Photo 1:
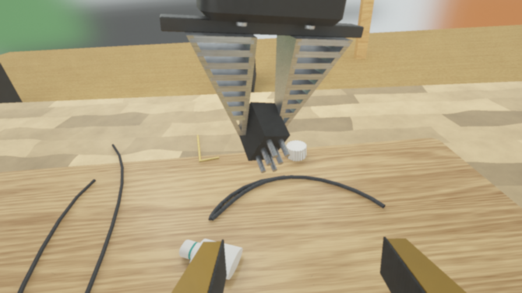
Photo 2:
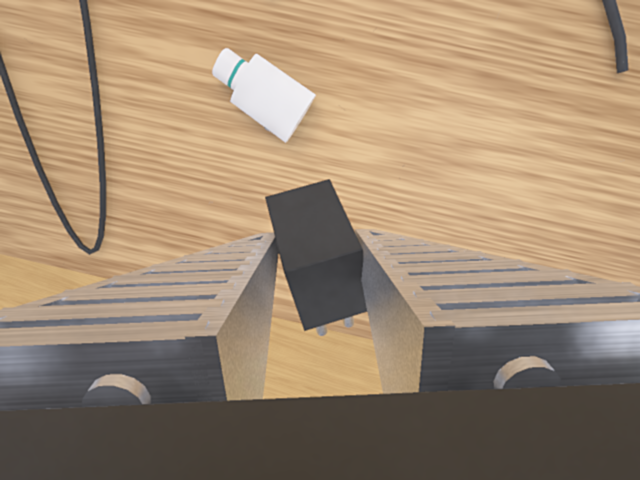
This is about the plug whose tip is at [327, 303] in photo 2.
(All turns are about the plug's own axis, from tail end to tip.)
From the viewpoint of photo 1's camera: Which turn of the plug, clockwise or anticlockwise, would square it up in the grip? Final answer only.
Anticlockwise

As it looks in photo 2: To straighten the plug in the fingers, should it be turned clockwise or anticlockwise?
Clockwise

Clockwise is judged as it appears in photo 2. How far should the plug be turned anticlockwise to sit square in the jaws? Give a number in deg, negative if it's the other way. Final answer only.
-13

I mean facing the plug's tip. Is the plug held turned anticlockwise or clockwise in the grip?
Clockwise
